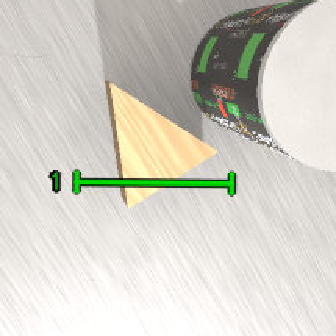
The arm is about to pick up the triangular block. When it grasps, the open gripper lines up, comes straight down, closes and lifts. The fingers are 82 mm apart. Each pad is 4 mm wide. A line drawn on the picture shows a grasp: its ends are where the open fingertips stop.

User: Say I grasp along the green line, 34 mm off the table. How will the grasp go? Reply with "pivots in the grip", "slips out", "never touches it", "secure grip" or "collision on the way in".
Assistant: never touches it
